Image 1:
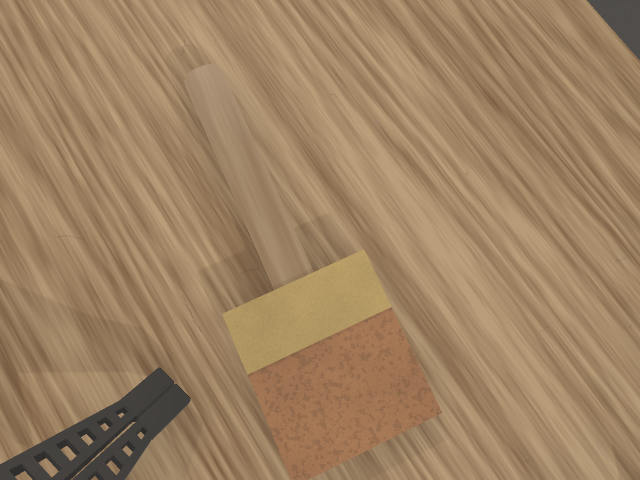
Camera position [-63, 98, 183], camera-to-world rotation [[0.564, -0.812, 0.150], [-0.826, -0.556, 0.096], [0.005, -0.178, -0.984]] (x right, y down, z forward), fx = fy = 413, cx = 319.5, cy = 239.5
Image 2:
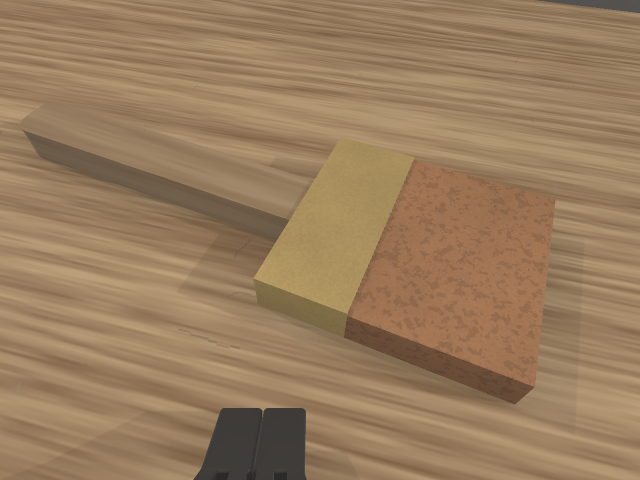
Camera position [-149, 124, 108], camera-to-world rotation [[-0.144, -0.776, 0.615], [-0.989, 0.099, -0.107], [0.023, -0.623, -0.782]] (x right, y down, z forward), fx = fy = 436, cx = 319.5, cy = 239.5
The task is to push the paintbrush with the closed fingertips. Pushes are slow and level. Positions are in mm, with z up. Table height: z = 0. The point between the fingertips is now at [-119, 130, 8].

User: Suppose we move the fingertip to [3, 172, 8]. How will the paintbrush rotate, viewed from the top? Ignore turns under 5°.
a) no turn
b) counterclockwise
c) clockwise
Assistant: c

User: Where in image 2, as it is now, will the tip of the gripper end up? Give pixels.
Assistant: [134, 107]

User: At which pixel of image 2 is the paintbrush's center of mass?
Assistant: [318, 217]

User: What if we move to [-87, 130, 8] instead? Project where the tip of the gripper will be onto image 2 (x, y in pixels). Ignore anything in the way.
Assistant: [255, 297]
